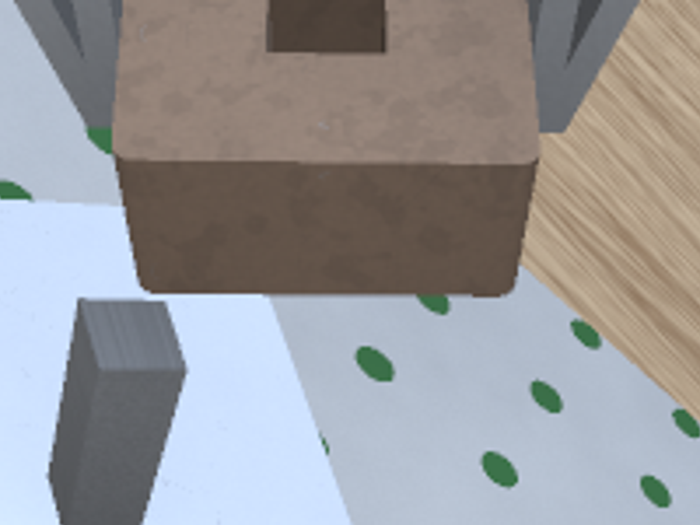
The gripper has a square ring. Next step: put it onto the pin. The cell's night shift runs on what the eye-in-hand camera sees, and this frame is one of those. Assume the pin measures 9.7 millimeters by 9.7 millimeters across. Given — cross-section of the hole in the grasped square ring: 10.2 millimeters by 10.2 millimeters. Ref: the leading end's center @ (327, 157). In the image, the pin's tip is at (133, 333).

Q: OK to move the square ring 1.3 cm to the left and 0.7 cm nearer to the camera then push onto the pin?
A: Not yet. Tilt the square ring's tail end 17° to the right and 8° further from the camera, pivoting on its leading end. Turn it 17° anticlockwise, as seen from its tail end. Then make that move, and push it straight on.
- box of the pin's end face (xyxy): [78, 298, 187, 369]
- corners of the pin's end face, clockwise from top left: (78, 298), (165, 300), (187, 369), (99, 369)
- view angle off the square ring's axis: 49°
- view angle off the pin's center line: 47°
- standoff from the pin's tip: 2.4 cm
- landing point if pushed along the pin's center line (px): (263, 337)
